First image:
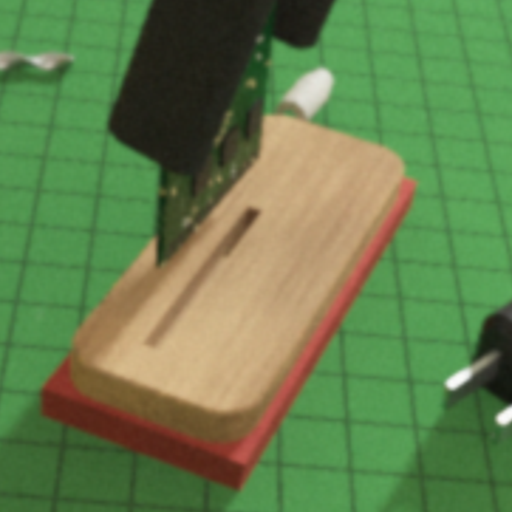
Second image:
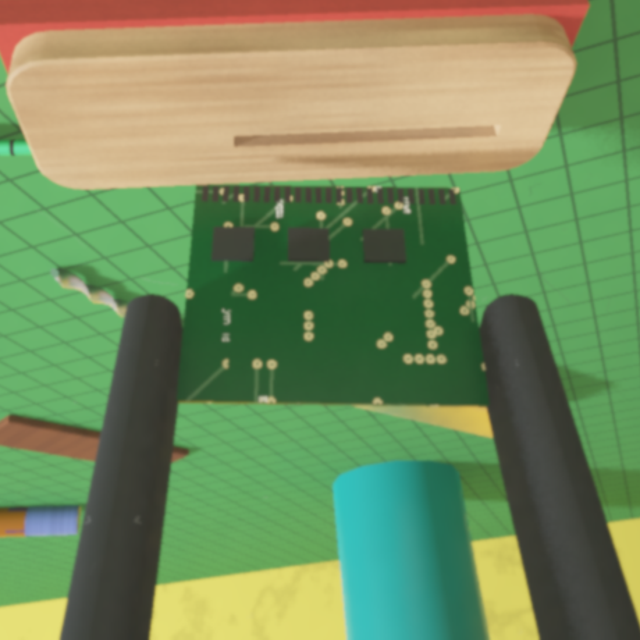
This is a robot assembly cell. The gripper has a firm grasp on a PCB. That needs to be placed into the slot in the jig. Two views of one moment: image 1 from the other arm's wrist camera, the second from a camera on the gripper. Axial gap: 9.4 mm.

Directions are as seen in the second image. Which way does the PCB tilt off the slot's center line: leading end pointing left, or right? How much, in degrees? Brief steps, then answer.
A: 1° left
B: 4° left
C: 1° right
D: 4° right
Leading end at (327, 187)
30 mm back along its center line: (331, 334)
If it were straight, that would be at (343, 329)
The difference has a component of 13.2 px left
At about 5.75 px/mm, that's 13.2 / 5.75 = 2.3 mm
Its tail end leans asin(2.3 / 30) = 4° that way, so its leading end points right
=> D
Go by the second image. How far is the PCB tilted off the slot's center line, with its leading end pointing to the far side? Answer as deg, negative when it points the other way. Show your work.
If it were straight, the PCB would be seen about 55° from end-on
It's seen about 59° from end-on
Its tail end leans 59 - 55 = 4° to the far side, so its leading end points to the near side
=> -4
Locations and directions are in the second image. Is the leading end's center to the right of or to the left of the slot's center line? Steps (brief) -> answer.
Leading end at (327, 187), slot at (367, 136)
Gap along the axis ≈ 9.4 mm
Pushed straight in, it lands at (323, 149)
Its miss has a component of 45.5 px left
Scale that way ≈ 4.95 px/mm
Offset = 45.5 / 4.95 = 9.2 mm
=> Left
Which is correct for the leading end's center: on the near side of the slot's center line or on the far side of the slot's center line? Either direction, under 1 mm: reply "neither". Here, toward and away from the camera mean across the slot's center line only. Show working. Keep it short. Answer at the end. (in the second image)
The second image: leading end at (327, 187), slot at (367, 136)
The first image: leading end at (210, 209), slot at (206, 273)
Let g be the gap along the axis, d the offset away from the second image's camera, and s the offset to the right in the second image
s ≈ -9.2 mm
In the second image it looks 8.7 mm out along the axis: 0.79 g + 0.61 d + 0.02 s = 8.7
In the first image it looks -0.7 mm across the axis (right is positive): -0.98 d - 0.18 s = -0.7
Solving: g = 9.4 mm, d = 2.4 mm
=> Far side
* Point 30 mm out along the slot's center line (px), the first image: (221, 151)
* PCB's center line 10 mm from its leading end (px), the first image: (214, 166)
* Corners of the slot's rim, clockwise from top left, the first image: (247, 206), (262, 211), (159, 350), (142, 344)
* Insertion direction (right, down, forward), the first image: [-0.12, 0.77, 0.63]
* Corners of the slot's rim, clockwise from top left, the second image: (233, 136), (501, 125), (497, 136), (234, 147)
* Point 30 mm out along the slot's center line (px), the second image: (388, 268)
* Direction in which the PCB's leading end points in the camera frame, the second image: [0.01, -0.82, 0.57]
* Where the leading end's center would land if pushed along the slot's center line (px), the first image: (206, 245)
